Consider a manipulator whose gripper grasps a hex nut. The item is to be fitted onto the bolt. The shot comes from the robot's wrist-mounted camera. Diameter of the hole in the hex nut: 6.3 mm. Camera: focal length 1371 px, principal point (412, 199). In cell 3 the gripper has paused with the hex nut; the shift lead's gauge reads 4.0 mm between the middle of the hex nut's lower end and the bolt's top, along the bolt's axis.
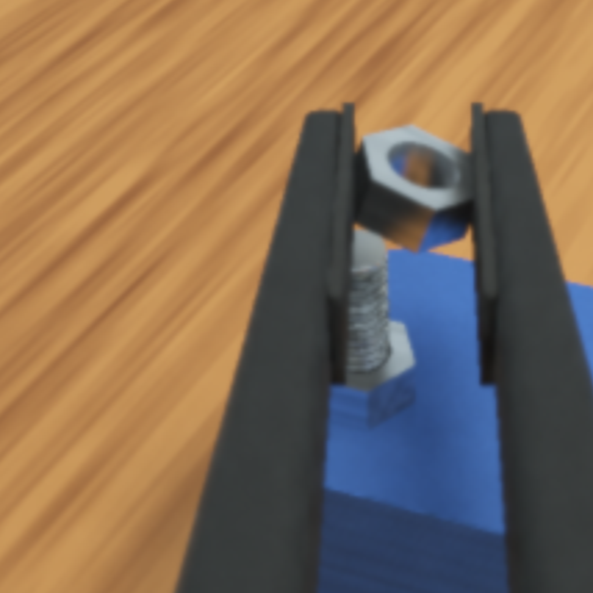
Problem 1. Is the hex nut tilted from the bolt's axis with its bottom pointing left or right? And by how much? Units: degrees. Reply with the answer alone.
Left, 18°

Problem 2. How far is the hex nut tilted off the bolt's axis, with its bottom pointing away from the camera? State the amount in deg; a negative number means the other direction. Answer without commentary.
2
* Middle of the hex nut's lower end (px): (403, 212)
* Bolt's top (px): (353, 249)
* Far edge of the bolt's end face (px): (354, 228)
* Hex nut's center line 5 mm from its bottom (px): (422, 166)
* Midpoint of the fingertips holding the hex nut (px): (412, 144)
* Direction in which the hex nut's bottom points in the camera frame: [-0.31, 0.76, 0.57]
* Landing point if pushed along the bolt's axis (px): (404, 250)
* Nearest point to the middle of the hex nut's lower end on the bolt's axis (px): (352, 211)
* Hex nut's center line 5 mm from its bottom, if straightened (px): (403, 163)
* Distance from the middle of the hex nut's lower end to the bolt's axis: 4 mm
